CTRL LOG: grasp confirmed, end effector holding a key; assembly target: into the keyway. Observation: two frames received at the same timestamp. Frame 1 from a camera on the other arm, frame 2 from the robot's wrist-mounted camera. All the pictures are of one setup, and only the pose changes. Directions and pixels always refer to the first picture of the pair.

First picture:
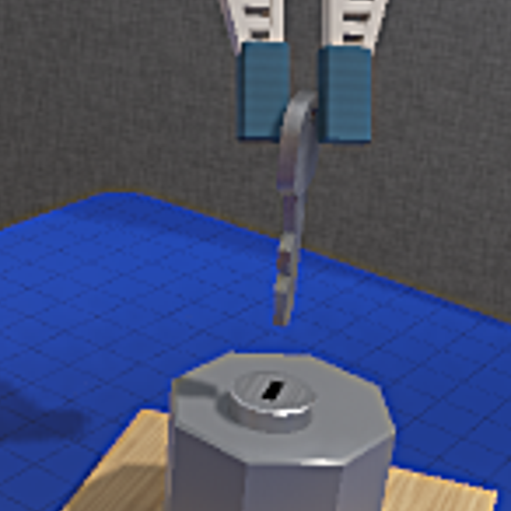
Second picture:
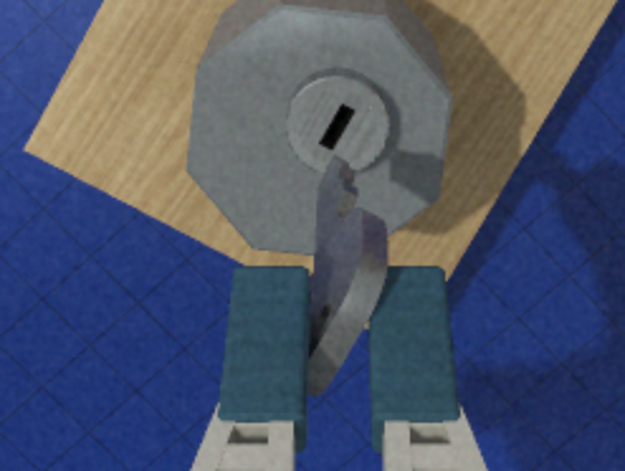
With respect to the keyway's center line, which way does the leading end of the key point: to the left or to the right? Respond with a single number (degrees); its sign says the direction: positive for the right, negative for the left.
0
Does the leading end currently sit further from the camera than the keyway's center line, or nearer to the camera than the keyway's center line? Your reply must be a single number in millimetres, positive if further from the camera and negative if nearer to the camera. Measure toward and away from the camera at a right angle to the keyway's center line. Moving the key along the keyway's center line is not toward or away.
0.0
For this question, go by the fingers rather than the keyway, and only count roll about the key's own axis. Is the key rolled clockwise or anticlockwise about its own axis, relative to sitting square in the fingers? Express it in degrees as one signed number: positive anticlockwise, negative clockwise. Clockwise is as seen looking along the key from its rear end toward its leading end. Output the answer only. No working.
-29
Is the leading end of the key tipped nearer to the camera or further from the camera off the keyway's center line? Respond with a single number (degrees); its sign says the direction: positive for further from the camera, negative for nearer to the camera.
0
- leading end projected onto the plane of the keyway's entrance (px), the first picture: [273, 390]
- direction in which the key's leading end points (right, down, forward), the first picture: [-0.08, 0.82, 0.57]

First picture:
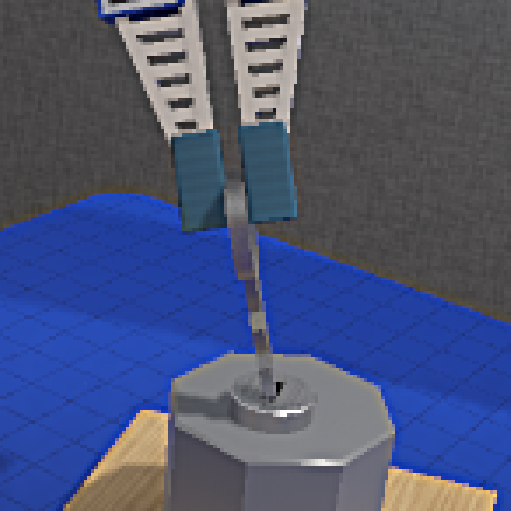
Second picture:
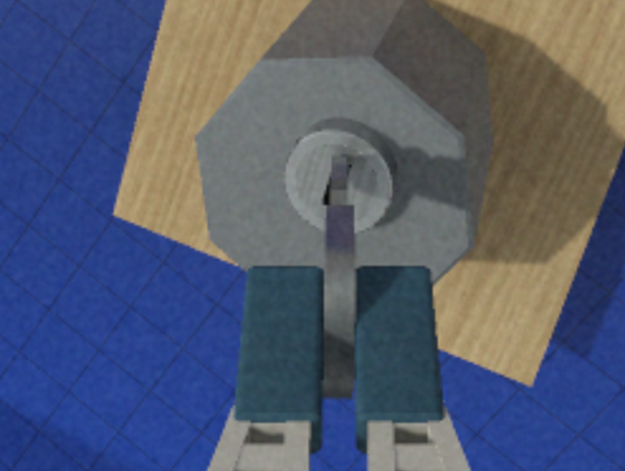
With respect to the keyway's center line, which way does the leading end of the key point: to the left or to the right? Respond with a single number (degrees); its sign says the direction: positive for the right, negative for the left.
13
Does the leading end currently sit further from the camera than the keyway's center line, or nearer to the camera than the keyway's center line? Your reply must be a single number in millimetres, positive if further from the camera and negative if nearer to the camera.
-4.6
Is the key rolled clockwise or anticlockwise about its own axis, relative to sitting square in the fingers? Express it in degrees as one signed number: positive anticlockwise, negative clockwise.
-1
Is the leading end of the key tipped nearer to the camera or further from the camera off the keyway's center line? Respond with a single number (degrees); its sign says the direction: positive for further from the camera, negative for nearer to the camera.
4
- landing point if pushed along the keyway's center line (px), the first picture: [269, 400]
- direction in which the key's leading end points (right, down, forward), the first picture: [0.15, 0.78, 0.60]

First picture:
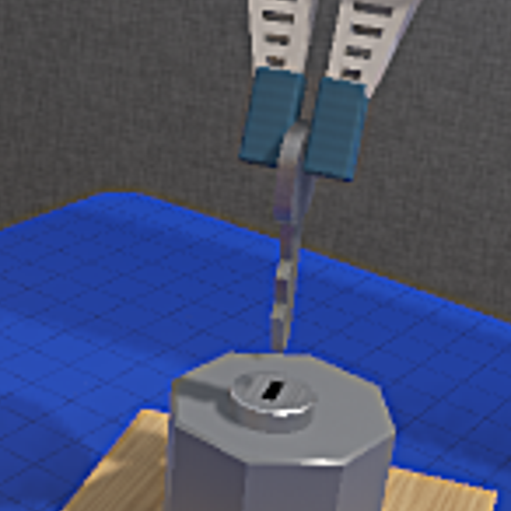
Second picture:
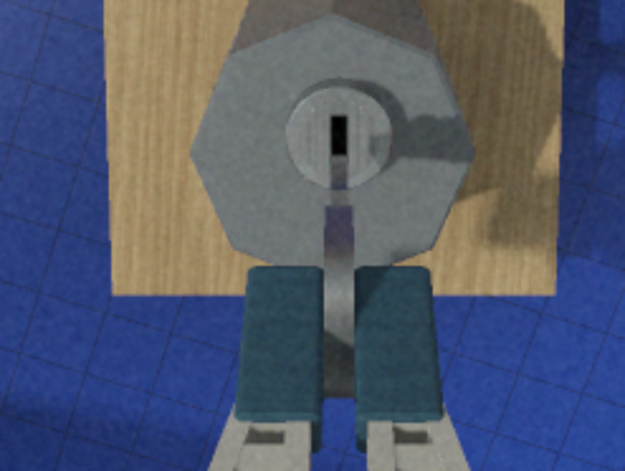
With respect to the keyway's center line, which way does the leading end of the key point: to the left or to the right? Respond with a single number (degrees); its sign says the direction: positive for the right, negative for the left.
0
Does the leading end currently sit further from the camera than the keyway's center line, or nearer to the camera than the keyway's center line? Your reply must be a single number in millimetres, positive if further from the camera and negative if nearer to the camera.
0.0
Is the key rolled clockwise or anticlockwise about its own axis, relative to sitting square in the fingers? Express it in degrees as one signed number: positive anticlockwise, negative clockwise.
0
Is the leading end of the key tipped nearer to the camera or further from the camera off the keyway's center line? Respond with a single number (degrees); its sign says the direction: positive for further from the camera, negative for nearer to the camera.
0
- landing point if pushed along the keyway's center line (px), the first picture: [273, 390]
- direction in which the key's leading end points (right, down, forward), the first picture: [-0.08, 0.82, 0.57]

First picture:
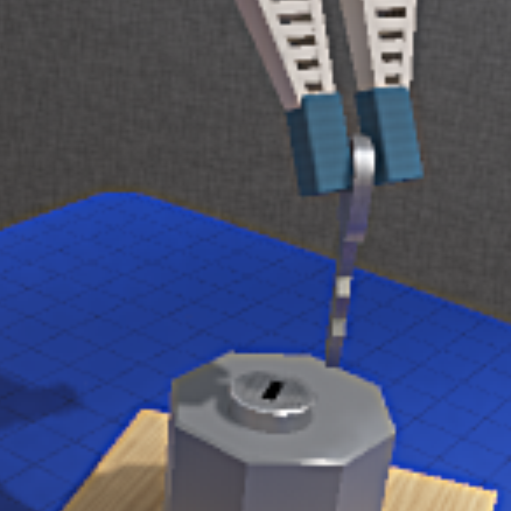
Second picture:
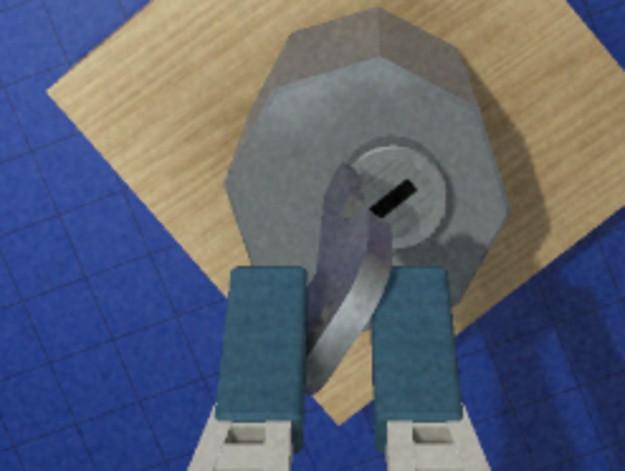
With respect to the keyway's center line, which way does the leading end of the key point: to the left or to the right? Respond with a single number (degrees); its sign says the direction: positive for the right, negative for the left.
0
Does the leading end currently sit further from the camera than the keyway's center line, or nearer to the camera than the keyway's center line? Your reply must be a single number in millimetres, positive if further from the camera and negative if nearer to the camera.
-1.4
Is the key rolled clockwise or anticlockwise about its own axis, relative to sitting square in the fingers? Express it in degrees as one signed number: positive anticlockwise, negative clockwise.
-32
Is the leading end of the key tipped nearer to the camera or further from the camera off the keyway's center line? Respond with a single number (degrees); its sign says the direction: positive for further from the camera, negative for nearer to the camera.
0
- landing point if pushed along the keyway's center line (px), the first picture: [326, 400]
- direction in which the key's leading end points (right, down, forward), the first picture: [-0.08, 0.82, 0.56]

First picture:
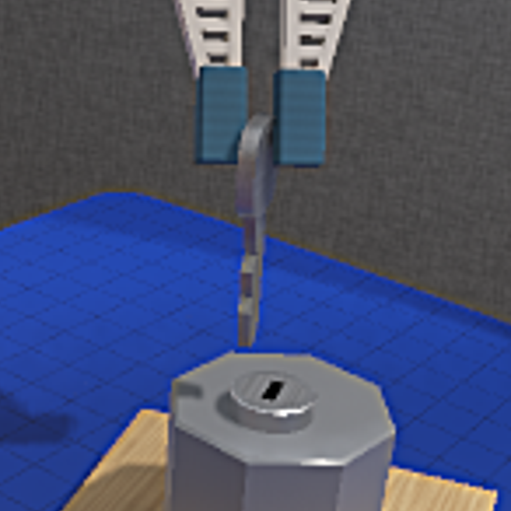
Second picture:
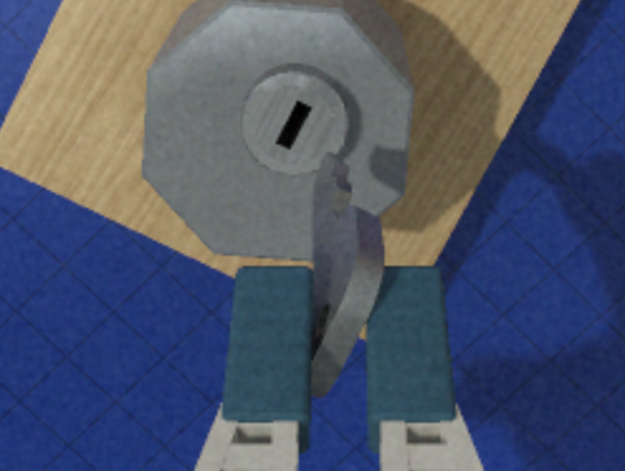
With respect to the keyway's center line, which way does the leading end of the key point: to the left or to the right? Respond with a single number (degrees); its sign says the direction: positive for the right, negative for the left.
1
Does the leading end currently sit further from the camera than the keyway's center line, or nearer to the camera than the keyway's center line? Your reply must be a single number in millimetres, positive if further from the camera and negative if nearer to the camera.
0.5
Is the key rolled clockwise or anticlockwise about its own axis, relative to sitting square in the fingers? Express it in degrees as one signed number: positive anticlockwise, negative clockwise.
-26
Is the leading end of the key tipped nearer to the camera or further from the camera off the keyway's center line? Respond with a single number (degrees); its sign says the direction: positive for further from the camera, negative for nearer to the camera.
0
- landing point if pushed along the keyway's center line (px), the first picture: [241, 386]
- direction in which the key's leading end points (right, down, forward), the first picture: [-0.06, 0.83, 0.56]

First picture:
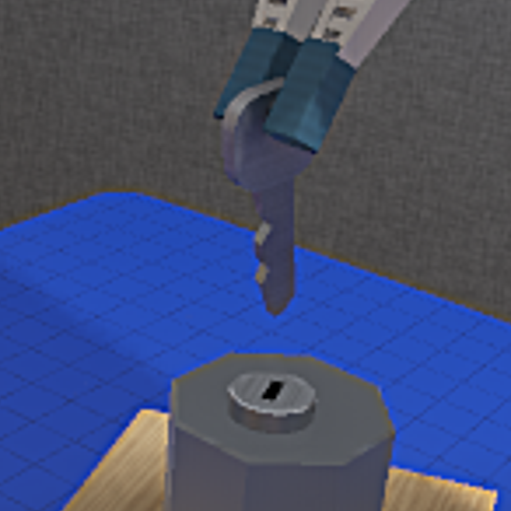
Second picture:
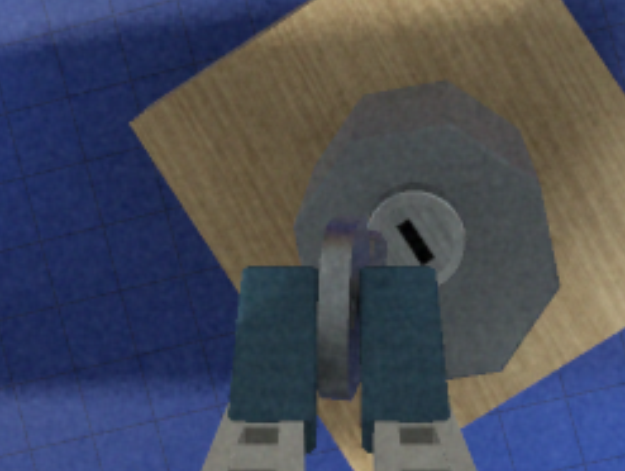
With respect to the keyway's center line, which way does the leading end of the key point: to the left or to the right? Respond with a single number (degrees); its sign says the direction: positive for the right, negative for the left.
6
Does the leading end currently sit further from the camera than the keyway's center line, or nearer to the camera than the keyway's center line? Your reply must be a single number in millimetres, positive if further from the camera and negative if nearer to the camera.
-9.6
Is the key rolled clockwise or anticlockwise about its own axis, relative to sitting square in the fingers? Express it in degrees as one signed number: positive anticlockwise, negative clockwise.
-2
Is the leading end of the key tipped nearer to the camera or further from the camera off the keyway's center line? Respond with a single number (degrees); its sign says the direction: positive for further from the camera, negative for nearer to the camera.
11
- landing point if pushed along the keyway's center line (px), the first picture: [264, 411]
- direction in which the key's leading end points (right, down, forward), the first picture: [0.04, 0.71, 0.70]
